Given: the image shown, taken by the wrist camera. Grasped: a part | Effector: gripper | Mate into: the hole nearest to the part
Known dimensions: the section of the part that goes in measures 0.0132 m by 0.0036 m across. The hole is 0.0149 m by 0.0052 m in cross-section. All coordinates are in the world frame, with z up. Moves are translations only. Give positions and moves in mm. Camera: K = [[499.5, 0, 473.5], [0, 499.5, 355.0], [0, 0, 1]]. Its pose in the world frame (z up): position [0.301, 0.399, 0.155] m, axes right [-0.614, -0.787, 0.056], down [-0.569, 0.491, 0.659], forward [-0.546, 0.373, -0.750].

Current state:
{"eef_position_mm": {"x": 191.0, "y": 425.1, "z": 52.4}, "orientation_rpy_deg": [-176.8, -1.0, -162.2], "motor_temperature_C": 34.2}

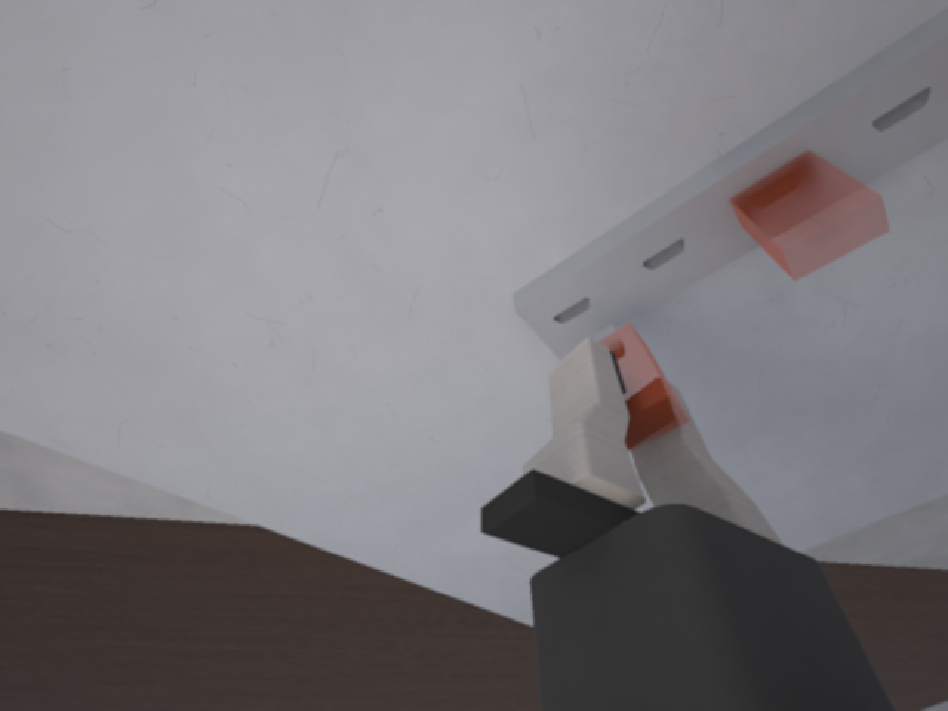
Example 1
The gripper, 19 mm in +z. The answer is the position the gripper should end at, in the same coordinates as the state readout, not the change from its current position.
{"x": 191.0, "y": 425.1, "z": 71.4}

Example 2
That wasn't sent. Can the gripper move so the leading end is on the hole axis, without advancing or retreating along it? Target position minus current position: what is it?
{"x": -1.0, "y": 5.2, "z": 0.0}
